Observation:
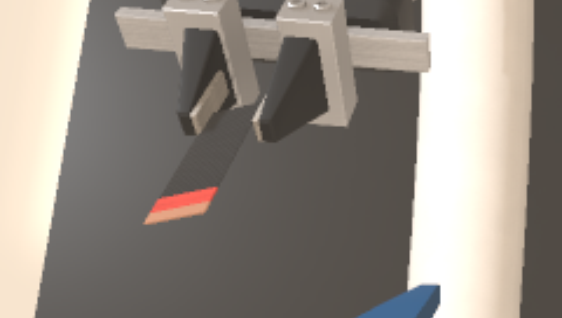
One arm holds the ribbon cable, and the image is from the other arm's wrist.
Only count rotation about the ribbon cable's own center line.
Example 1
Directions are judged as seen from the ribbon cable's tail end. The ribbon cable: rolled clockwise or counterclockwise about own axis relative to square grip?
Clockwise
